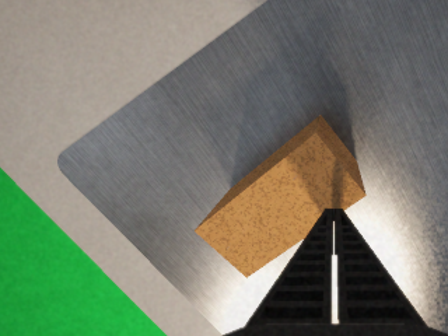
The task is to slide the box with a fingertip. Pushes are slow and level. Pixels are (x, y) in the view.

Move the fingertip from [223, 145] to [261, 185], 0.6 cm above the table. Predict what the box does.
It slides, and turns counterclockwise by about 30° (seen from above).
